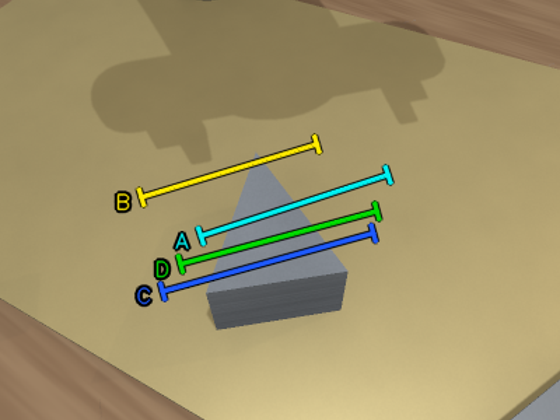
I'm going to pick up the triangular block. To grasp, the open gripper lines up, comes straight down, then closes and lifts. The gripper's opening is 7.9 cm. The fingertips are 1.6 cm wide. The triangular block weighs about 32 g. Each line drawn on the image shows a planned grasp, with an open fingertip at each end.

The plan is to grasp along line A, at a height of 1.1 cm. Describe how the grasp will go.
It's held firmly, and lifts cleanly.
